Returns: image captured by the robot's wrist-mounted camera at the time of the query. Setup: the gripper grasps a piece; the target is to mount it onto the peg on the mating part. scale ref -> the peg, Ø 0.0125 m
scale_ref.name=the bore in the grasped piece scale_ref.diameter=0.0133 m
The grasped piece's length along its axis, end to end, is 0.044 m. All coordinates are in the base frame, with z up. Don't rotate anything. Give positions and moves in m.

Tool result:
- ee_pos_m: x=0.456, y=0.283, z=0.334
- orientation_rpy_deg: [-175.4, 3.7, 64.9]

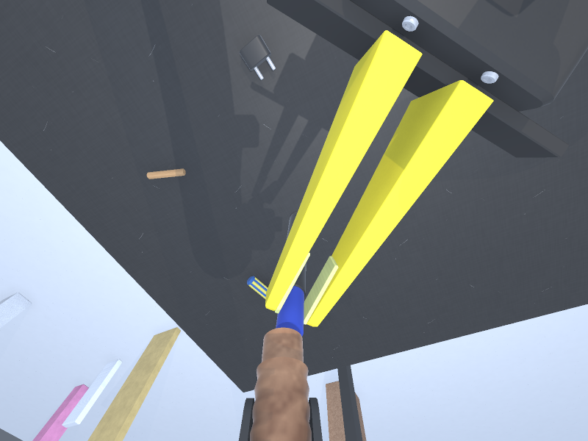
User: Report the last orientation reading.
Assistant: [-175.4, 3.7, 64.9]
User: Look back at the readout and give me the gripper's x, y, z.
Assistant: x=0.456, y=0.283, z=0.334
